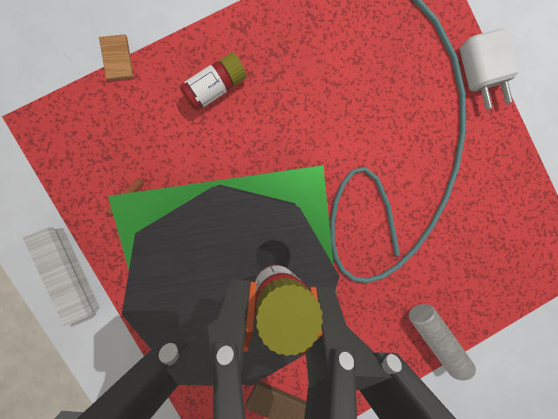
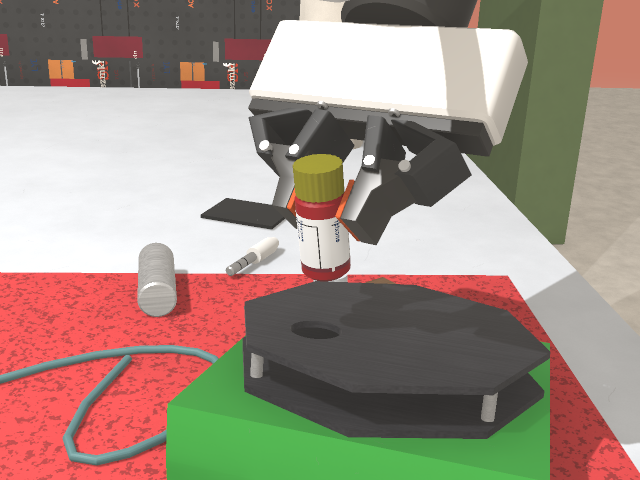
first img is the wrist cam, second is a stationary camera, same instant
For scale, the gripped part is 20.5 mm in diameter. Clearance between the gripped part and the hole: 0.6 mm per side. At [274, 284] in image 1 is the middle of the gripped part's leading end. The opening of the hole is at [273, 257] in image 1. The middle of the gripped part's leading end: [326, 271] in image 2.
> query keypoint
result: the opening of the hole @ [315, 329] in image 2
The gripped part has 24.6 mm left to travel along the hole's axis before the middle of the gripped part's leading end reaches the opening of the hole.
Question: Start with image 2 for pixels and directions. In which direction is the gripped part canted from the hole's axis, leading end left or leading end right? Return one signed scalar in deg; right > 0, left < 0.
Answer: 8
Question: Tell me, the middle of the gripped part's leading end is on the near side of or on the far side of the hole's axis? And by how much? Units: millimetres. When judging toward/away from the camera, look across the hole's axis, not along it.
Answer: Far side, 4.2 mm
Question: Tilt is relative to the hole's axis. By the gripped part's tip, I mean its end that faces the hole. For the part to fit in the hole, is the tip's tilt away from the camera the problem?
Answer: Yes
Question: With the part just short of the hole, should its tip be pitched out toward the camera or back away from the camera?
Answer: Out toward the camera
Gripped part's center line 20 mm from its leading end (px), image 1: [279, 294]
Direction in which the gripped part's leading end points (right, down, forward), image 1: [-0.11, 0.13, 0.99]
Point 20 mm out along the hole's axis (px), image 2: [319, 284]
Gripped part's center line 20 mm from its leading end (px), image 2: [323, 228]
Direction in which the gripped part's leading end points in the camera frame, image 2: [0.08, 0.87, 0.48]
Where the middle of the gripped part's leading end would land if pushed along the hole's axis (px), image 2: [322, 326]
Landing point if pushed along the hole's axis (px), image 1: [272, 264]
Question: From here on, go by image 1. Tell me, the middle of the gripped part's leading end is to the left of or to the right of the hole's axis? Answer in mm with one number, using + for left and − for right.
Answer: 1.3
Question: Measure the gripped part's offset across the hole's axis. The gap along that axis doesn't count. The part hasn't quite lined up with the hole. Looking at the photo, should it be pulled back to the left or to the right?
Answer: It should be pulled back to the right.
